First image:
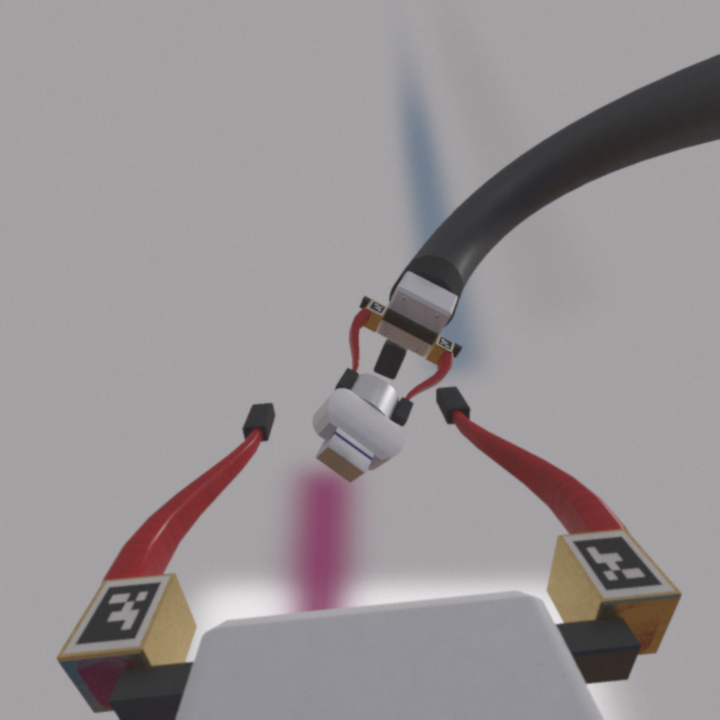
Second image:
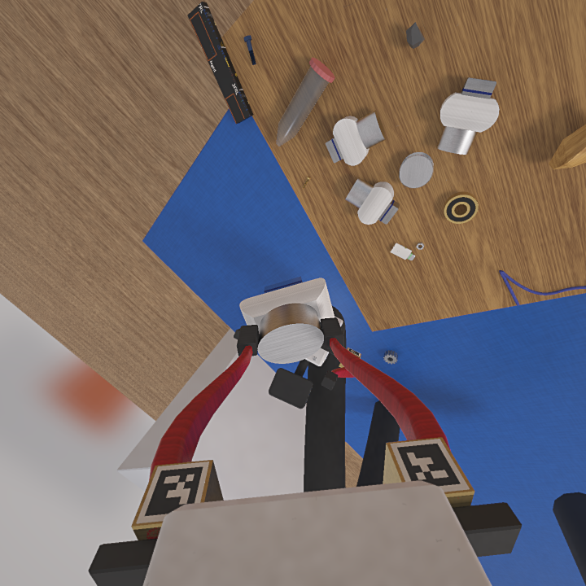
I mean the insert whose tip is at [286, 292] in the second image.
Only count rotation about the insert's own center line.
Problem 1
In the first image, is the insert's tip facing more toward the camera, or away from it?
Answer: toward
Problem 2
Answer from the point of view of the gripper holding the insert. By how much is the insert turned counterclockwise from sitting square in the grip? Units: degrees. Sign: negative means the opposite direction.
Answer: 12
